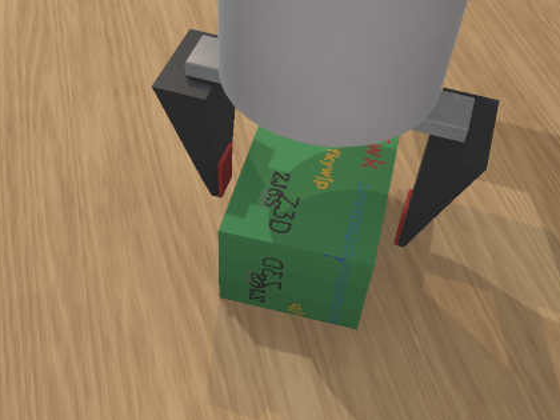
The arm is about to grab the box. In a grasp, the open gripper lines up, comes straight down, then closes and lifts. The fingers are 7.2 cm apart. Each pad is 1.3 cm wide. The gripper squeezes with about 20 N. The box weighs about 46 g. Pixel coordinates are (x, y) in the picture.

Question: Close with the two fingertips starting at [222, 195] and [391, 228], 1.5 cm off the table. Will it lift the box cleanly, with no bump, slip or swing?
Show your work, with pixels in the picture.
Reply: Way in: clear.
The fingers overlap it by 2.7 cm from their tips.
Width at the pads: 5.6 cm
Once gripped, the pads press on it head-on.
Weight: about 46 g
Center of mass: [311, 208], 0.4 cm horizontally from the middle of where it's gripped
The pads can hold that.
Answer: Yes
